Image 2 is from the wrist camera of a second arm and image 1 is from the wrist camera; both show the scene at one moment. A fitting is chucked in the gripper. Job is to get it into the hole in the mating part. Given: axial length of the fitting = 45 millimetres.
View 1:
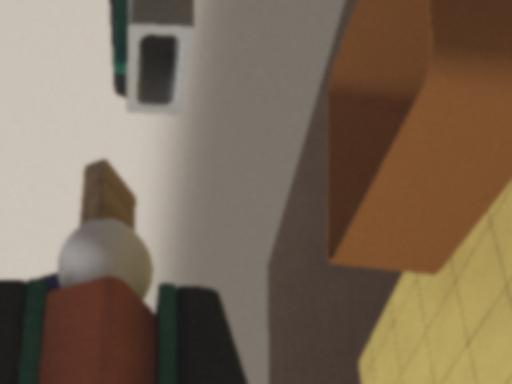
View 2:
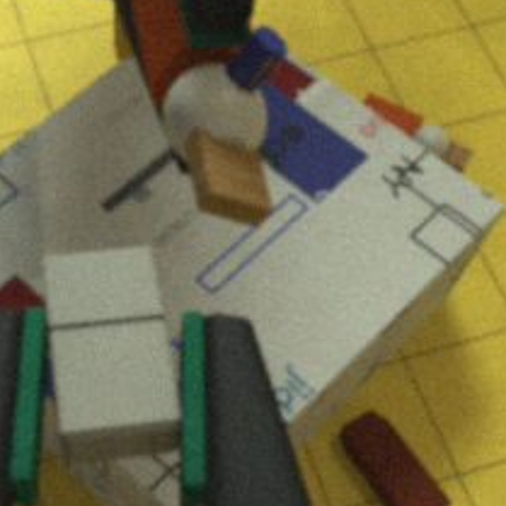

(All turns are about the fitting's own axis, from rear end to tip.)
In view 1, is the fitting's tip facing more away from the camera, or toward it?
away
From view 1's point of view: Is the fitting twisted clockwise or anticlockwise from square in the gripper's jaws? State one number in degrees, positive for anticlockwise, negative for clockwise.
+30
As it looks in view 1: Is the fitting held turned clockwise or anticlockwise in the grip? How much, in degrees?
anticlockwise, 30°
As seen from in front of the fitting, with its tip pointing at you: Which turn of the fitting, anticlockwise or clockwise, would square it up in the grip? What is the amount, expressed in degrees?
anticlockwise, 30°
